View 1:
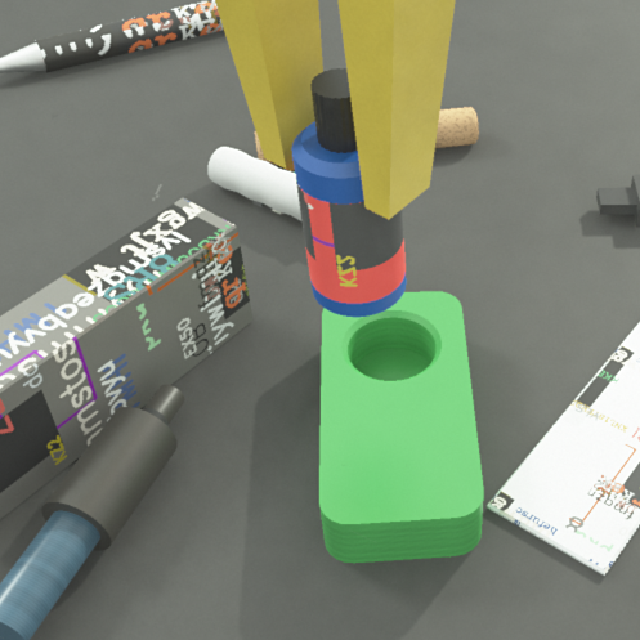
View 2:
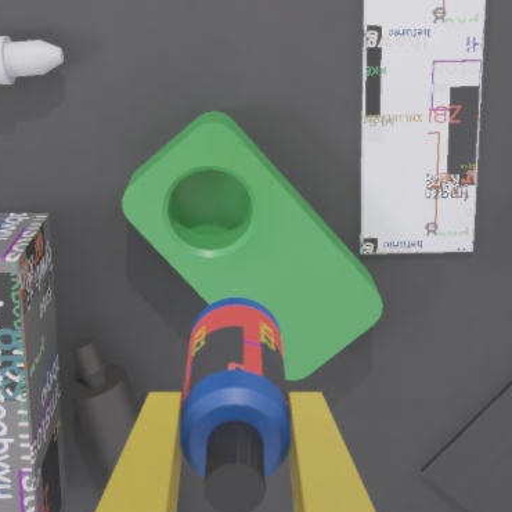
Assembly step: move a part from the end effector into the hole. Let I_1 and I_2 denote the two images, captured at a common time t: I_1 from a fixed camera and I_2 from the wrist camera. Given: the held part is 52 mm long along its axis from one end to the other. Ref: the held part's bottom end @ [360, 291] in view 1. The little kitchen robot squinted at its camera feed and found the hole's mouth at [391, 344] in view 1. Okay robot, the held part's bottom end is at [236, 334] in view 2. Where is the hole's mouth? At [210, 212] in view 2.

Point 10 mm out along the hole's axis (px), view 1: [390, 316]
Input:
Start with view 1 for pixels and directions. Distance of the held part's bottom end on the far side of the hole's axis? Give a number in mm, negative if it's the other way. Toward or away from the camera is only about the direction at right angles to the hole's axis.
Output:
-17.4
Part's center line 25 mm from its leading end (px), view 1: [350, 201]
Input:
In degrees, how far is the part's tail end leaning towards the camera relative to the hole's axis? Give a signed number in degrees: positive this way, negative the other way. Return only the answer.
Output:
0.3
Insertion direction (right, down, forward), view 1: [-0.04, 0.71, 0.71]
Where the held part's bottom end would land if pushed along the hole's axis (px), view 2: [234, 273]
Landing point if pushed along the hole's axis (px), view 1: [367, 397]
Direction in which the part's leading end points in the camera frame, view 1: [-0.02, 0.70, 0.71]
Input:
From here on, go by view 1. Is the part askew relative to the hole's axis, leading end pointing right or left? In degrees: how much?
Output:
1.4° right
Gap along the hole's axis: 35.3 mm
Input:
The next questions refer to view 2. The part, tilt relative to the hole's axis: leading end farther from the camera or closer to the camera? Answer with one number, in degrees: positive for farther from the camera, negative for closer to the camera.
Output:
-1.2
